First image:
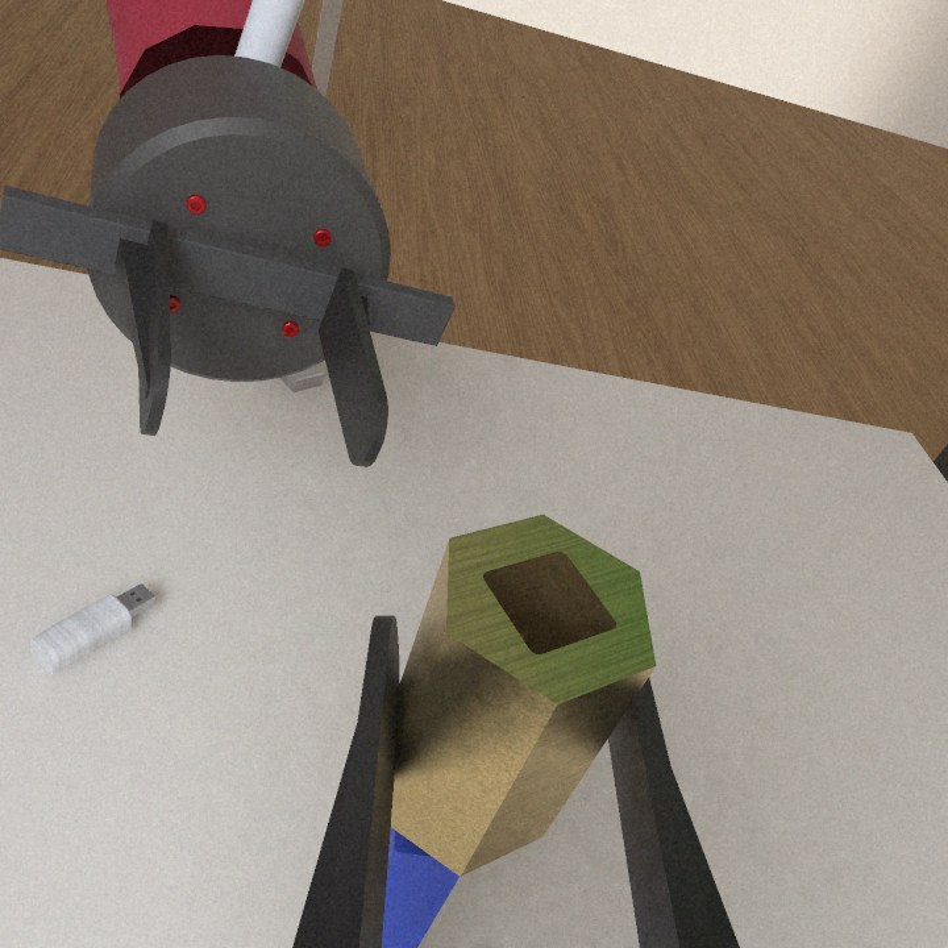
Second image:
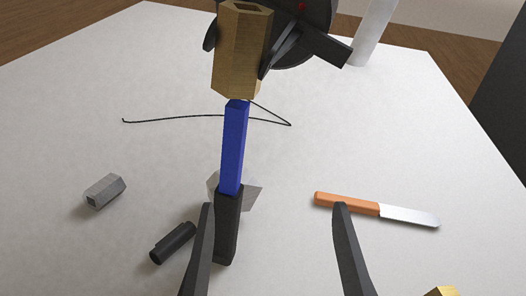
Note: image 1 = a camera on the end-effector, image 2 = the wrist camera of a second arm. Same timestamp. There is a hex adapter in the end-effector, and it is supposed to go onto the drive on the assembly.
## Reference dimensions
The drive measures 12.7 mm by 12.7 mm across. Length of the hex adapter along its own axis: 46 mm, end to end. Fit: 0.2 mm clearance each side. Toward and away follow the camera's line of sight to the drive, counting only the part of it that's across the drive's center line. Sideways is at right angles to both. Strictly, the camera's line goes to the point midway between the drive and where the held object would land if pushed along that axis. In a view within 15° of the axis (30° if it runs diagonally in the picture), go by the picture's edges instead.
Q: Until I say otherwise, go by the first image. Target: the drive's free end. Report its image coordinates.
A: (433, 819)
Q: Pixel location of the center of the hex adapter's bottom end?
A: (461, 782)
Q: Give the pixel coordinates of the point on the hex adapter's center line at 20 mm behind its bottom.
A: (494, 714)
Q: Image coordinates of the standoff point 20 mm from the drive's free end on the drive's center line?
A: (467, 753)
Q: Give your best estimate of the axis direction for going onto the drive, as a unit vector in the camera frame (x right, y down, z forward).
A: [-0.28, 0.73, 0.62]
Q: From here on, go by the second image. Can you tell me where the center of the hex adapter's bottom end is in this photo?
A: (235, 89)
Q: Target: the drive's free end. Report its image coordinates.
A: (237, 104)
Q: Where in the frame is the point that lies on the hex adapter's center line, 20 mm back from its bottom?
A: (240, 56)
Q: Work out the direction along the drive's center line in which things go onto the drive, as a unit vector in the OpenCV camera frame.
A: [-0.13, 0.81, 0.57]
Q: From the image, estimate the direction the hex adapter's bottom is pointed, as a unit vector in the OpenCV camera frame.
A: [-0.17, 0.82, 0.55]
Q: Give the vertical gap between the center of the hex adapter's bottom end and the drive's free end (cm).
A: 1.0
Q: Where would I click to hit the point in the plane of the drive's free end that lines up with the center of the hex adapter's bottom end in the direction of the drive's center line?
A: (234, 104)
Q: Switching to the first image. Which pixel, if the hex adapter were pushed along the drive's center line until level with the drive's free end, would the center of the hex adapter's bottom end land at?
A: (445, 813)
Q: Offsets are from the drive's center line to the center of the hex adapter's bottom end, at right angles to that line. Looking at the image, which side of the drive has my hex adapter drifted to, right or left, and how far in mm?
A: Right, 1 mm
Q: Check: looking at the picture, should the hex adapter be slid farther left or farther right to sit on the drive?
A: Farther left
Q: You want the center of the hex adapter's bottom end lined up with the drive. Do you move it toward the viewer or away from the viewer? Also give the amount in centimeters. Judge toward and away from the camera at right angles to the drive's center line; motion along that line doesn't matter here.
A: 0.2 cm toward
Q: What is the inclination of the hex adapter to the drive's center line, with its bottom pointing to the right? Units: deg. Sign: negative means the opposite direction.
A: 1
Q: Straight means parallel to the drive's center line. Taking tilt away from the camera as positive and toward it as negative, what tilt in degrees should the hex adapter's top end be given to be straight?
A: +3°
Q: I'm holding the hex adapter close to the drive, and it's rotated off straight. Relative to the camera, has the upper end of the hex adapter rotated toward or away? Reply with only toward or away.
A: toward
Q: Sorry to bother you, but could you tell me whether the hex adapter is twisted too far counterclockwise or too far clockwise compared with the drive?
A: Counterclockwise
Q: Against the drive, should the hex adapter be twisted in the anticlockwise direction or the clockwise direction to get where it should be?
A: clockwise
